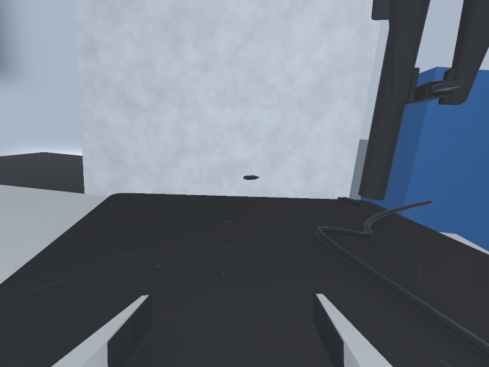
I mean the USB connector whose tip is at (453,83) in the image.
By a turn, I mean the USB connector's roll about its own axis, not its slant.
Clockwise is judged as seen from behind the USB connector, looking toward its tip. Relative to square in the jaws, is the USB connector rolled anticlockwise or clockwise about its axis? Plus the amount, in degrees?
clockwise, 10.1 degrees

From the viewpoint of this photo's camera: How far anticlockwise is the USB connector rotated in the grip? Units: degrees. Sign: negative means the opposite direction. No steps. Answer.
10.1

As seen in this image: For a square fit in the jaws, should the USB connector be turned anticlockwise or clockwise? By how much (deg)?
clockwise, 10.1 degrees

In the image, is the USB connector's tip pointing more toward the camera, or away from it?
toward
